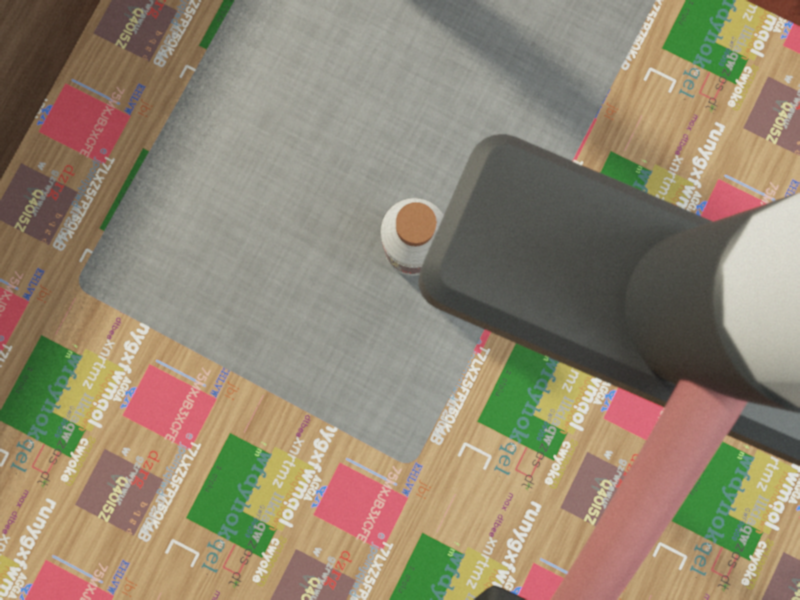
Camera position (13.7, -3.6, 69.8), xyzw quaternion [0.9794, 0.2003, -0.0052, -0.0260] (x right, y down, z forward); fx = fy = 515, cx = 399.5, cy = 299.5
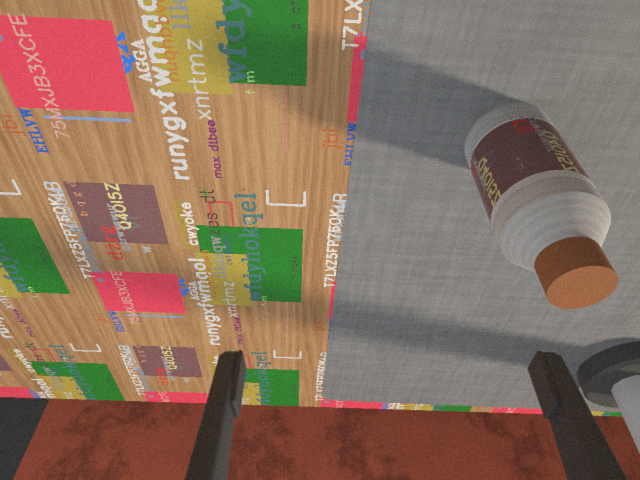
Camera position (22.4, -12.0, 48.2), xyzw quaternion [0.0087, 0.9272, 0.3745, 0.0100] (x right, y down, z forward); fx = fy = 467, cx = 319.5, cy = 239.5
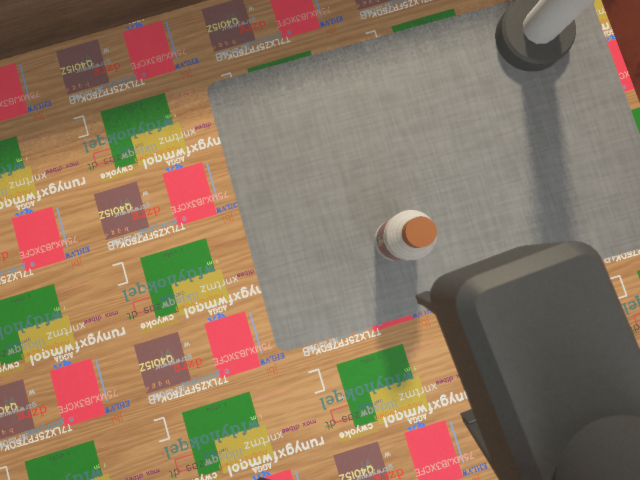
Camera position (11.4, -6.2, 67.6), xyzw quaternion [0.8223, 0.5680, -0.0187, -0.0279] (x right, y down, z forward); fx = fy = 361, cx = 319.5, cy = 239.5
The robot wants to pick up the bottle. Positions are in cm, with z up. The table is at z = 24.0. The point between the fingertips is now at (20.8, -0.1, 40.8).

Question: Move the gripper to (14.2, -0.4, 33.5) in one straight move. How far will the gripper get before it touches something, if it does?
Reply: All the way

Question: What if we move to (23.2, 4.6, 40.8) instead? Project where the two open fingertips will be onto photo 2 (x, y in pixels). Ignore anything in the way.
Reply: (196, 429) and (426, 430)

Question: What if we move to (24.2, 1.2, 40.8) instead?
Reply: (143, 381) and (409, 382)

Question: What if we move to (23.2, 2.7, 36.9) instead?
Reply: (208, 310) and (419, 311)
